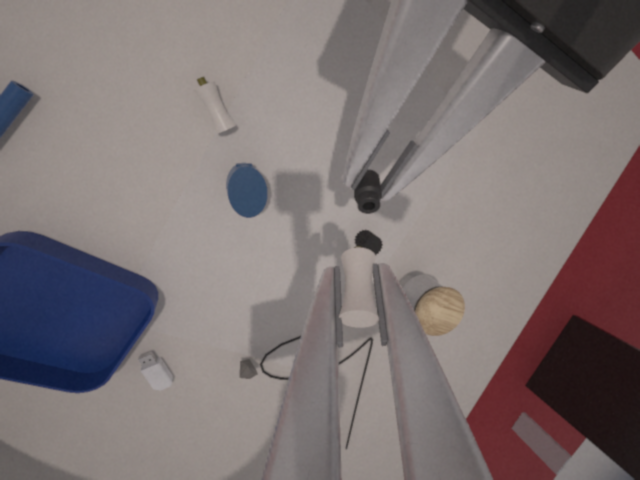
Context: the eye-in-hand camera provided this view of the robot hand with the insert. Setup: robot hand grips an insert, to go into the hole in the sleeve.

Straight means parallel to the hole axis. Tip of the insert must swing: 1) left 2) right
1
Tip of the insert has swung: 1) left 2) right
2
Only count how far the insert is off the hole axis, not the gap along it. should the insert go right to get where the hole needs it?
yes
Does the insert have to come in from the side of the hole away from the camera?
Yes
